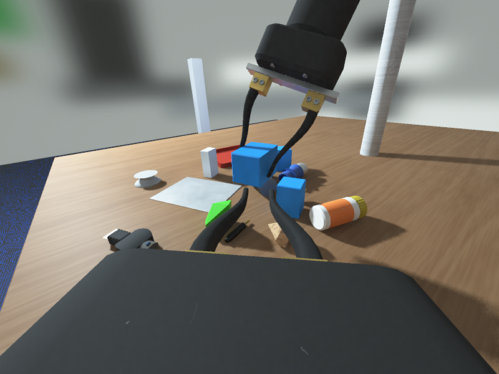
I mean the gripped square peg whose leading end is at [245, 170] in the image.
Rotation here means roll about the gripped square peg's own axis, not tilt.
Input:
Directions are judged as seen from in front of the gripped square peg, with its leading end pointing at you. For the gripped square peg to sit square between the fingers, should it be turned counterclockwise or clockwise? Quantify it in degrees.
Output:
clockwise, 16.6 deg
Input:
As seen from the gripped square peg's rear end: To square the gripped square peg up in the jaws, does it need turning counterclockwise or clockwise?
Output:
counterclockwise
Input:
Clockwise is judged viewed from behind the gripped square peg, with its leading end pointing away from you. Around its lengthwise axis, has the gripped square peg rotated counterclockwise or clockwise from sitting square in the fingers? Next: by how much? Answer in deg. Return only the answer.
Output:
clockwise, 16.6 deg
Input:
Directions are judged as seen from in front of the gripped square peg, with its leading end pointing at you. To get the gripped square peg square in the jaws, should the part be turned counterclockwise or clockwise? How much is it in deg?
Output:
clockwise, 16.6 deg
